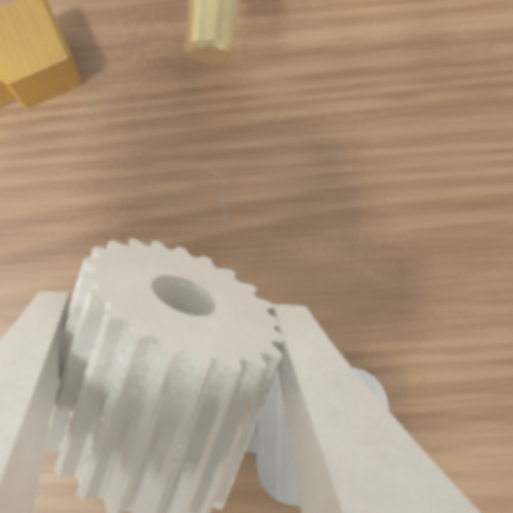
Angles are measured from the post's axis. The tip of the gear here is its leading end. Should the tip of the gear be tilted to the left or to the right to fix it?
The tip should be tilted to the left.
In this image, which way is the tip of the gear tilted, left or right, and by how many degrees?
Right, 13 degrees
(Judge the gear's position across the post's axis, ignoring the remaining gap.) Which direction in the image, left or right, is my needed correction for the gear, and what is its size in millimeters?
Right, 1.0 mm
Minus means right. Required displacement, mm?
-1.0 mm
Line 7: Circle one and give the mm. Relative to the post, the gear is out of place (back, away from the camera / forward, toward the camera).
Forward, toward the camera, 4.3 mm
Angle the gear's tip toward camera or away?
away
